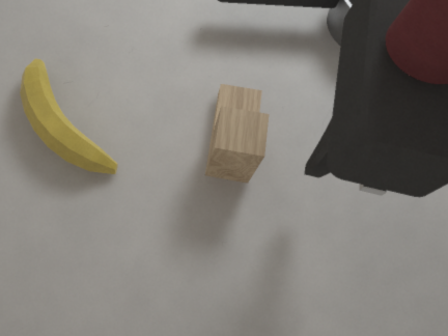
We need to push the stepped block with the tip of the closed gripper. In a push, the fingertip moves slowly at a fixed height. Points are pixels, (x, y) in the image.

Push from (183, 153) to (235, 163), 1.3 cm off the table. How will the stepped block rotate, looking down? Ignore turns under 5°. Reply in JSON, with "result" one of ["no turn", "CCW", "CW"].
{"result": "CCW"}
